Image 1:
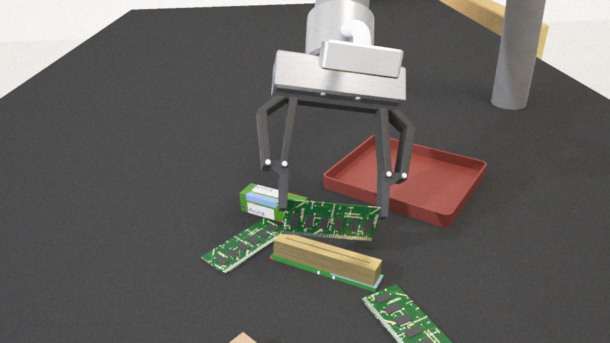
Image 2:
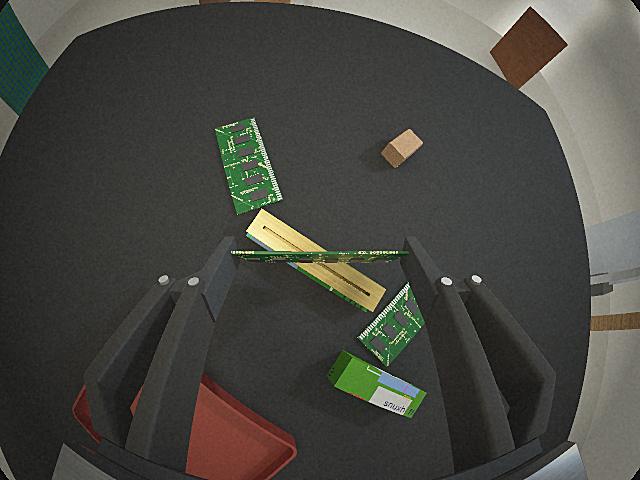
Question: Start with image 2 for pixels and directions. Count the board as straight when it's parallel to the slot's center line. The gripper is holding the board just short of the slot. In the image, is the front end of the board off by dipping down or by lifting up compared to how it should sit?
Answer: down

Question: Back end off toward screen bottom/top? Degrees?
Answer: Toward screen top, 5°

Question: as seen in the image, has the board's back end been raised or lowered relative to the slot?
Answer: it's been raised.

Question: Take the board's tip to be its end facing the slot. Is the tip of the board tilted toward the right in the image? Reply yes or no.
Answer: yes

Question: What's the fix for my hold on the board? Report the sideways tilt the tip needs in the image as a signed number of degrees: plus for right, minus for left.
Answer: -7°

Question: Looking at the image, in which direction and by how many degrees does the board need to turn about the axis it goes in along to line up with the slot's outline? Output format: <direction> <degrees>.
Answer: clockwise 32

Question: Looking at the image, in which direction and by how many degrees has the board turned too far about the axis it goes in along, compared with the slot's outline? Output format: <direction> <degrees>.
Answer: counterclockwise 32

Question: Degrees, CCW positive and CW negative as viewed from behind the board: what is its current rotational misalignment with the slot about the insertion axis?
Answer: 32°
